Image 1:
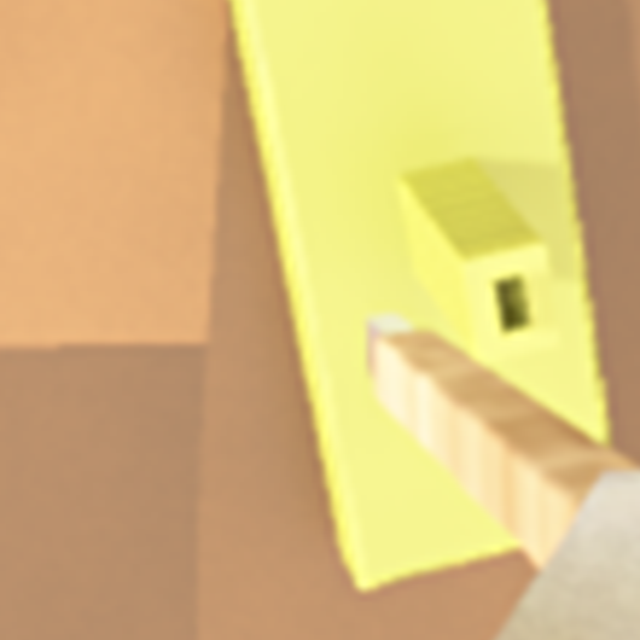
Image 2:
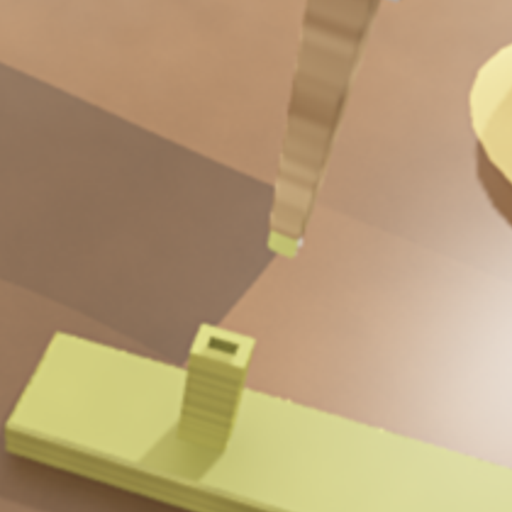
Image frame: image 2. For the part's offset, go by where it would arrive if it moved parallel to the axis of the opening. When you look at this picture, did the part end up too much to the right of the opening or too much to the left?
right
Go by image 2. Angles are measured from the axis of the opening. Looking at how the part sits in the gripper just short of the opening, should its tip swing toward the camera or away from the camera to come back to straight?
Its tip should swing 8° toward the camera.
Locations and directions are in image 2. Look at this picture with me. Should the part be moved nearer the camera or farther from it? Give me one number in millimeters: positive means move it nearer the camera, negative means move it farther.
+10 mm
